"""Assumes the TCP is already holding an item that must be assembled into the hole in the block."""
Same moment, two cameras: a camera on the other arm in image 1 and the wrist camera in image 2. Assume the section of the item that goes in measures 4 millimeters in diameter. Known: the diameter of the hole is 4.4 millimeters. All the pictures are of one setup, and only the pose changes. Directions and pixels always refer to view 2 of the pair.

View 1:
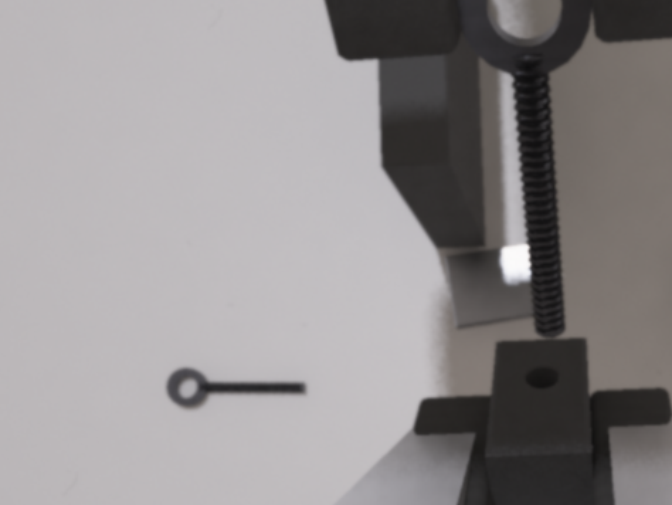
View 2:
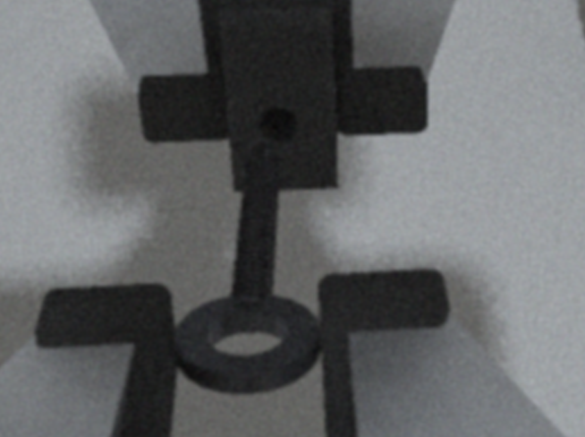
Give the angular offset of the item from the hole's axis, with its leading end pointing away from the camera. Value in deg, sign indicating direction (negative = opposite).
0
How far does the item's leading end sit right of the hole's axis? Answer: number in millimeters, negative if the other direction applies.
-1.4
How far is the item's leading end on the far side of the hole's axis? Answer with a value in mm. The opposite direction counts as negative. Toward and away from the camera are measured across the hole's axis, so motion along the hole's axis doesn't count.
0.2

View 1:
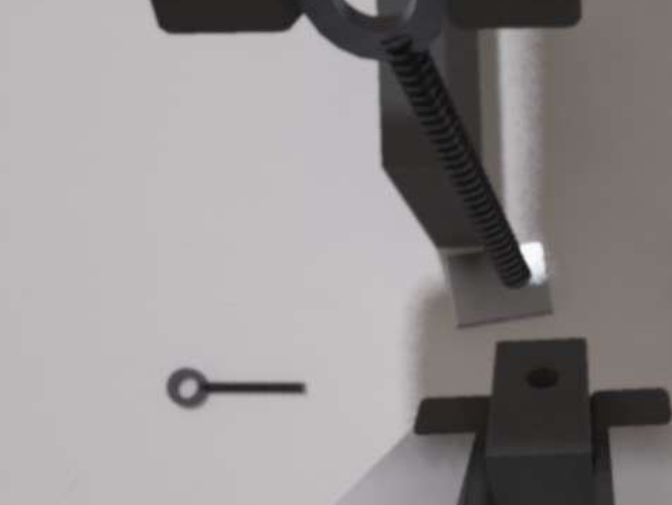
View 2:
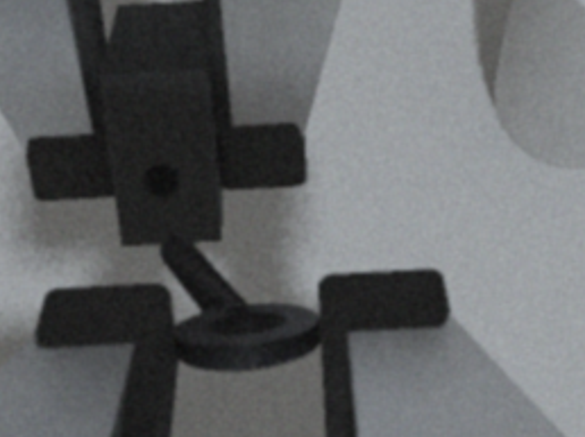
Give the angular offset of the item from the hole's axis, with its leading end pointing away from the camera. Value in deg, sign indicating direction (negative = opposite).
17
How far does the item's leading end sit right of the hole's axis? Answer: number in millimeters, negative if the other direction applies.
2.5
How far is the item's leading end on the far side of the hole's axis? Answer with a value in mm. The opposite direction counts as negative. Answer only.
1.8

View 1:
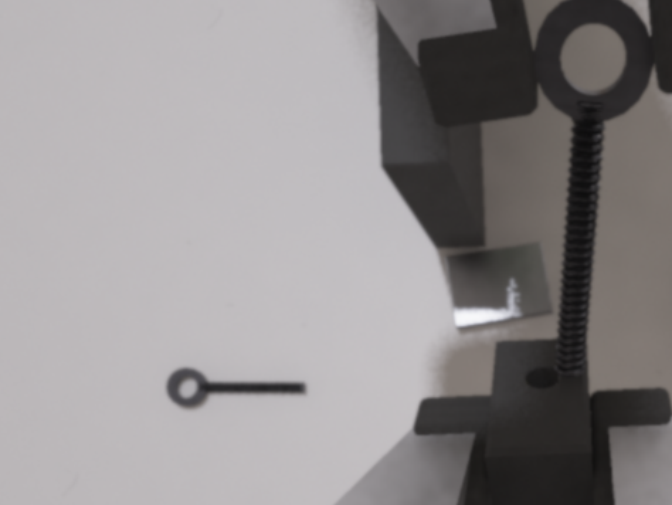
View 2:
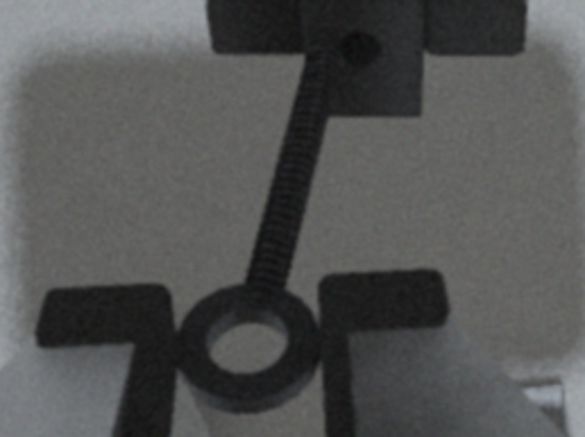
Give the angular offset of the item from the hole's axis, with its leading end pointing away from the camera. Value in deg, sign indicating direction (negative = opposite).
-11
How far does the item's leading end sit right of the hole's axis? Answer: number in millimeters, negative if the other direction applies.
-3.4
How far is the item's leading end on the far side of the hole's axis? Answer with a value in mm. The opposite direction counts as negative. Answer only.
0.7

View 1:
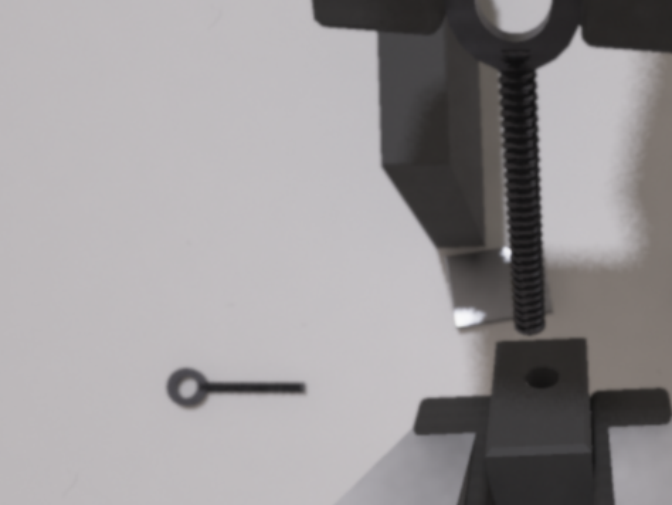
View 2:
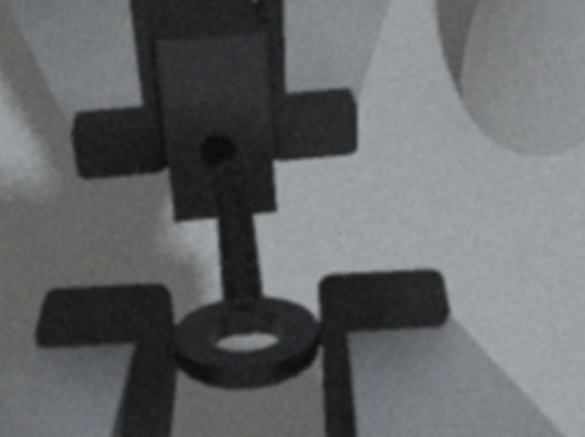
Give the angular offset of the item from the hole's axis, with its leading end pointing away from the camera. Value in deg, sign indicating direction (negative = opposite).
1
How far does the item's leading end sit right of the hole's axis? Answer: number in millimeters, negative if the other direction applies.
1.0
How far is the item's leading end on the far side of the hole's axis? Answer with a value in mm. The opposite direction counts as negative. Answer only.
-0.4

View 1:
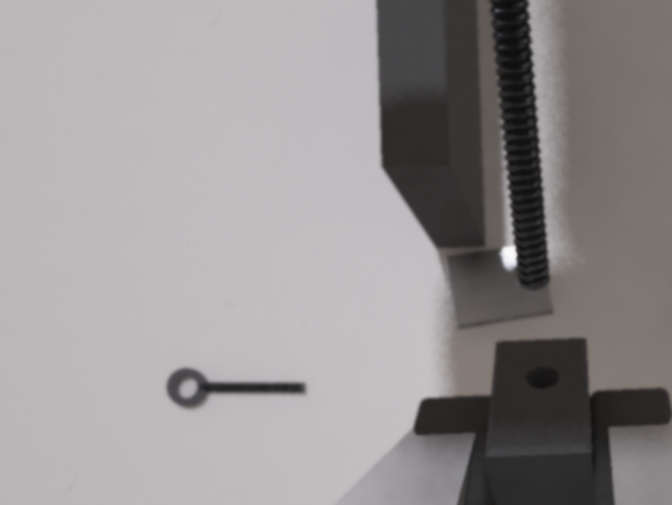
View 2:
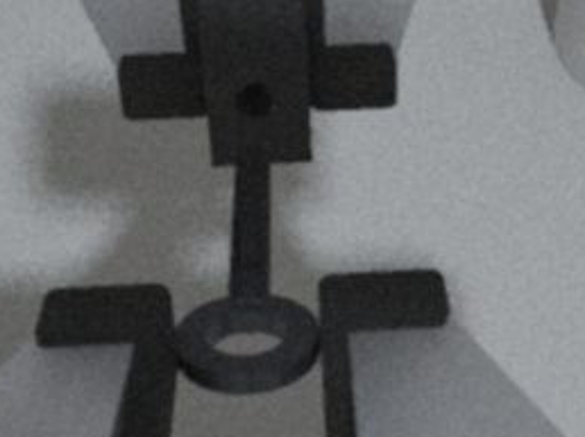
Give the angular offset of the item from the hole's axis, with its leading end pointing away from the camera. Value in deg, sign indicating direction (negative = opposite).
0
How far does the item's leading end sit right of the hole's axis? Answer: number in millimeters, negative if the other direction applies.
0.0
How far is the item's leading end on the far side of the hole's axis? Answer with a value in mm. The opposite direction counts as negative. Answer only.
0.0

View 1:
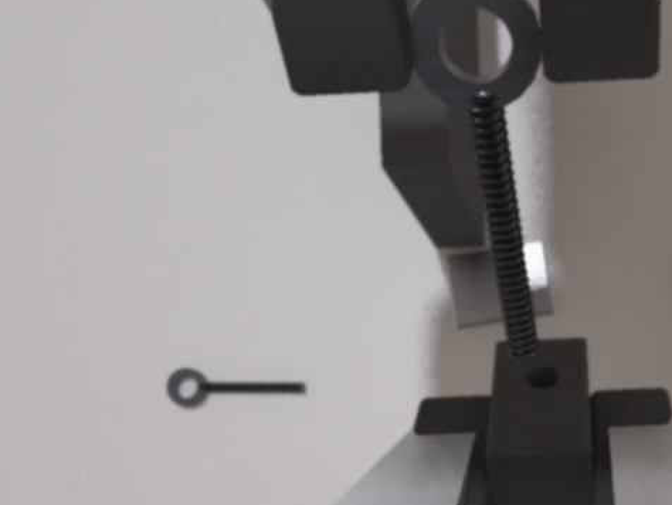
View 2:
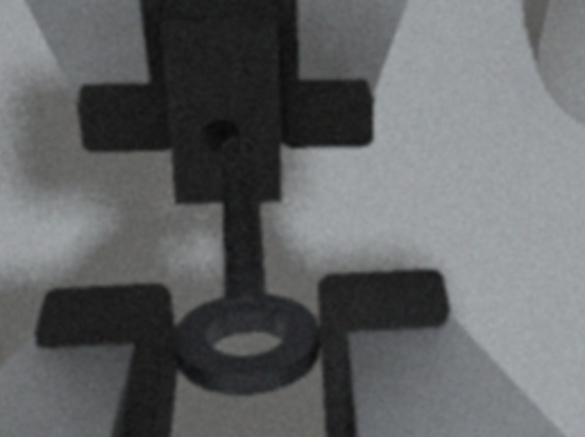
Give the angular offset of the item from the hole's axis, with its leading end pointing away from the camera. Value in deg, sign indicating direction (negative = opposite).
0
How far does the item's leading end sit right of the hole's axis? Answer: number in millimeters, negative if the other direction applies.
2.0
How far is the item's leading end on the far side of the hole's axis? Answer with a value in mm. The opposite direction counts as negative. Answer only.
-0.3
